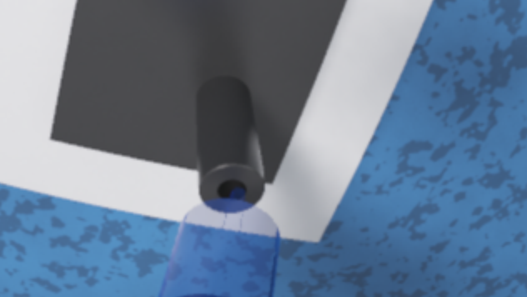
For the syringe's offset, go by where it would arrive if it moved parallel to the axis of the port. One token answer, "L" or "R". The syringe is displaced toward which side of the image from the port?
R

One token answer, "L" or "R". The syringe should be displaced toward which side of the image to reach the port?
L

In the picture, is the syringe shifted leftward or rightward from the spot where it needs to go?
It's shifted rightward.

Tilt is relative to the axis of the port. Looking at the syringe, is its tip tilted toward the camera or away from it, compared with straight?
away

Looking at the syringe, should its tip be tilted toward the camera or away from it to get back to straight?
toward

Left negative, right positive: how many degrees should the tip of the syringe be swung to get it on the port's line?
-11°
